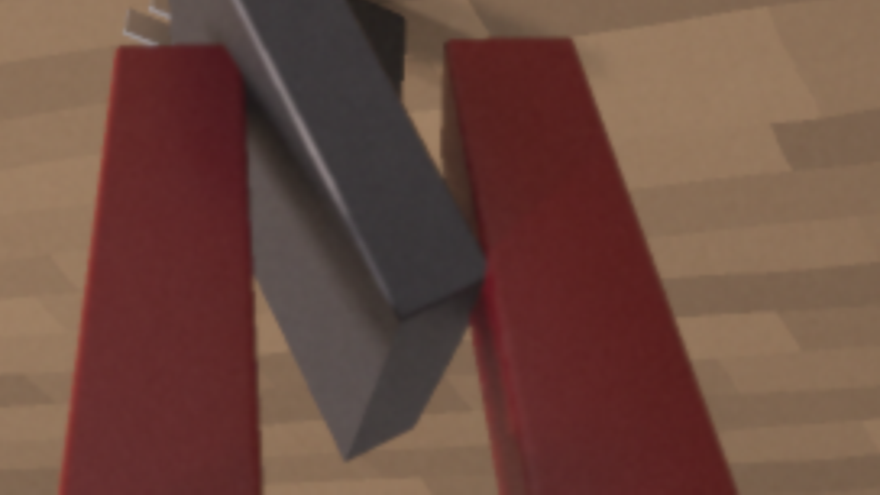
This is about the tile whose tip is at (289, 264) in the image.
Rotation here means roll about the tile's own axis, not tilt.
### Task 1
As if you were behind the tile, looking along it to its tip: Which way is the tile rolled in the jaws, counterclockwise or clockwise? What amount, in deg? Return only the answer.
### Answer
Counterclockwise, 24°
